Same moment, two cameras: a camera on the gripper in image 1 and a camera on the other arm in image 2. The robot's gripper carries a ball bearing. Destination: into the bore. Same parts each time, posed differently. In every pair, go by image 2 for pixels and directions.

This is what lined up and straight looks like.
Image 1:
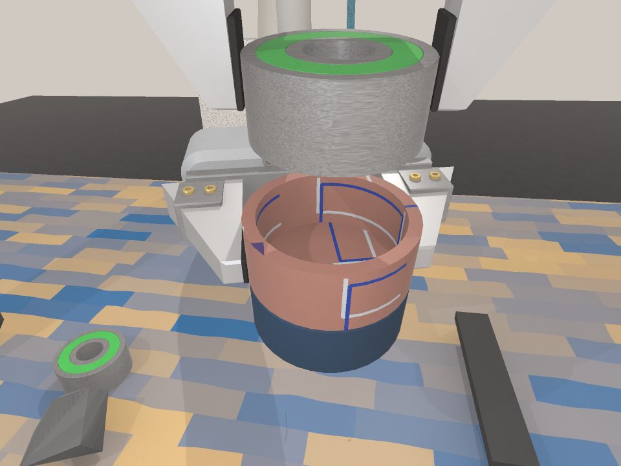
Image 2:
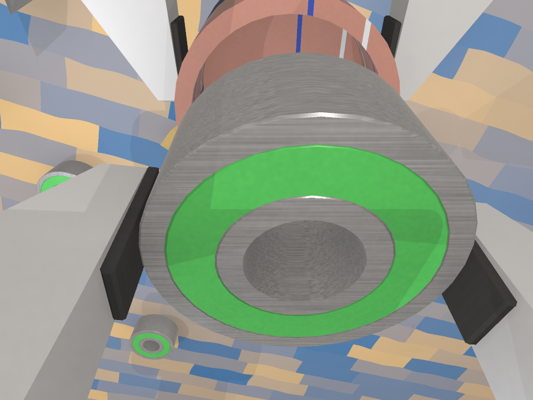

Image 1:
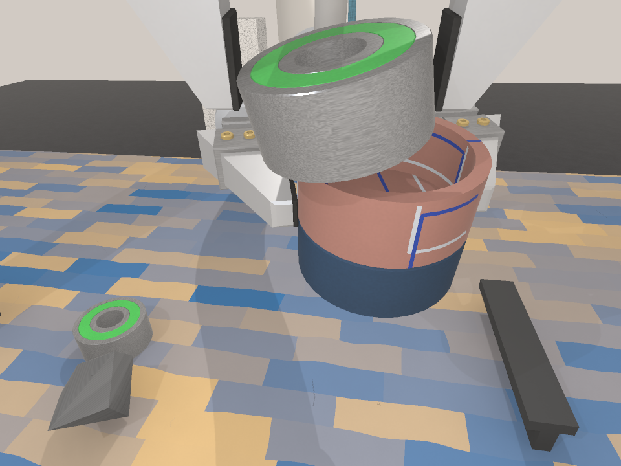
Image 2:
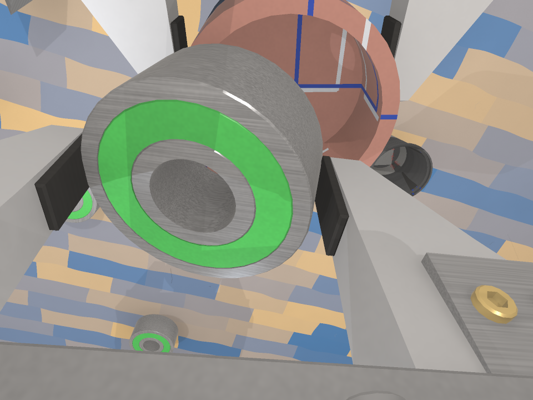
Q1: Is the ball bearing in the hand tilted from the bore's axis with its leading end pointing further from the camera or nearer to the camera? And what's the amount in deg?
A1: Further, 1 degree
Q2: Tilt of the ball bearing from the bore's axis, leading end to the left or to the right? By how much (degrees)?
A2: Right, 13 degrees

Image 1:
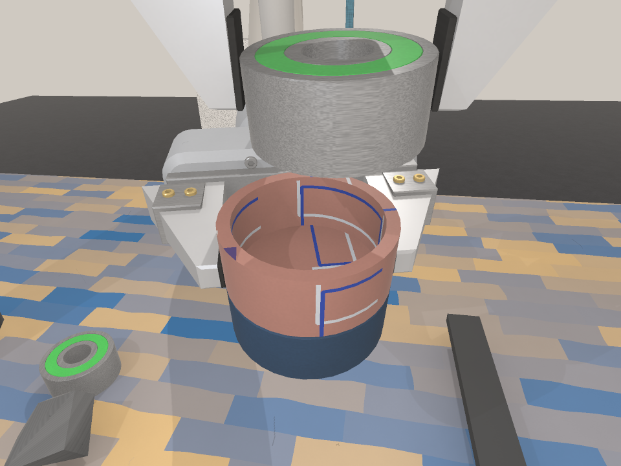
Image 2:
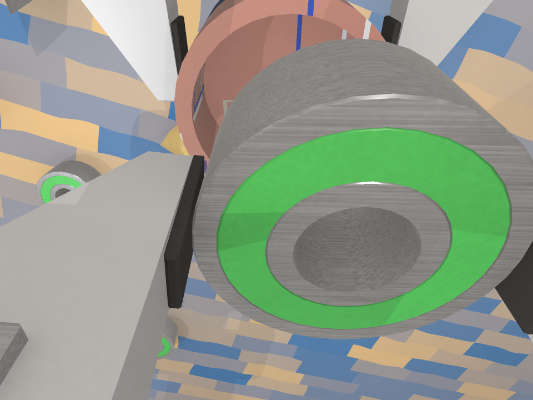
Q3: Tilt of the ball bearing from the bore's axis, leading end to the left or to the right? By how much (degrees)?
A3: Right, 2 degrees

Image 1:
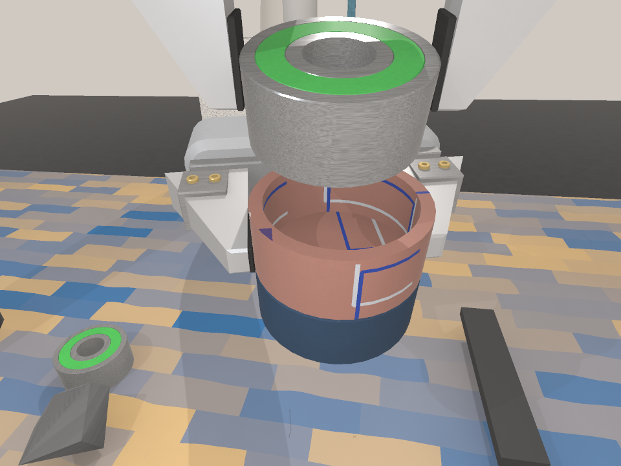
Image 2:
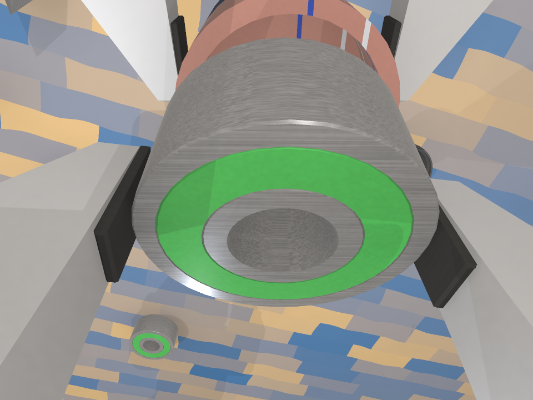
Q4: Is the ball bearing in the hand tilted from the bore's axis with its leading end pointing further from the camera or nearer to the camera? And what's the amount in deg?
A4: Nearer, 9 degrees
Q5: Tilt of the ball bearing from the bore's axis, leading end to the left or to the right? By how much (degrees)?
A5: Right, 2 degrees

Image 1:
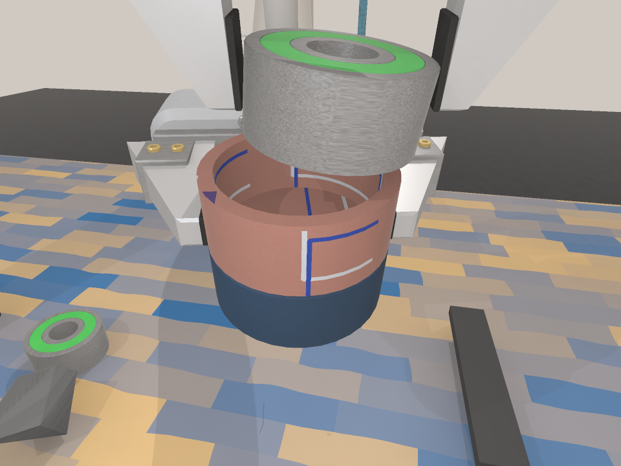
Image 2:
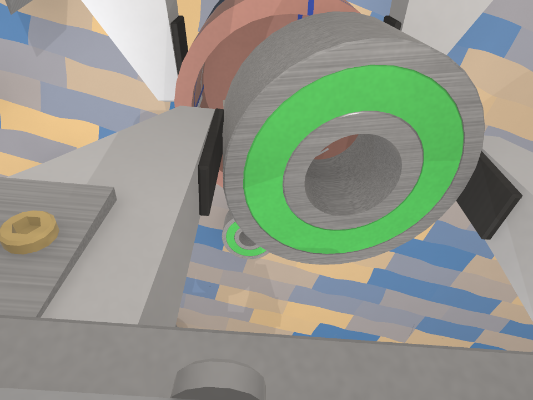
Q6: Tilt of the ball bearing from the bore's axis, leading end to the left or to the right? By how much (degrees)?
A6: Left, 6 degrees

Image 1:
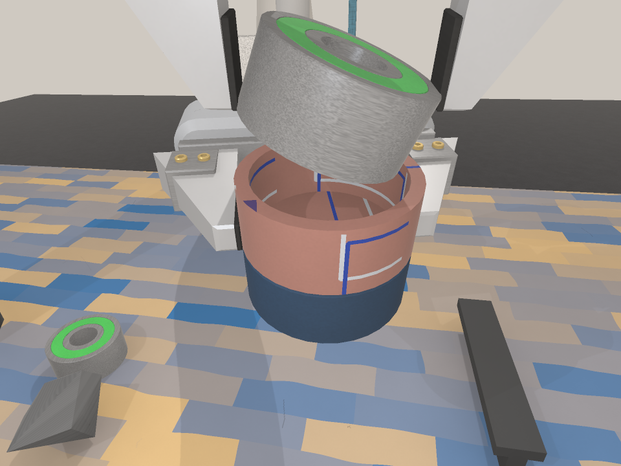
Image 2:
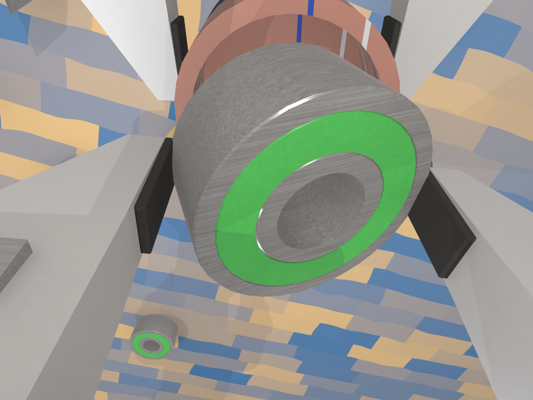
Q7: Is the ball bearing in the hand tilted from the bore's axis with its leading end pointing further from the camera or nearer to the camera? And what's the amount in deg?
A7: Nearer, 5 degrees
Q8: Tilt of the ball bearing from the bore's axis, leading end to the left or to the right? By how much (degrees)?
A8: Left, 21 degrees
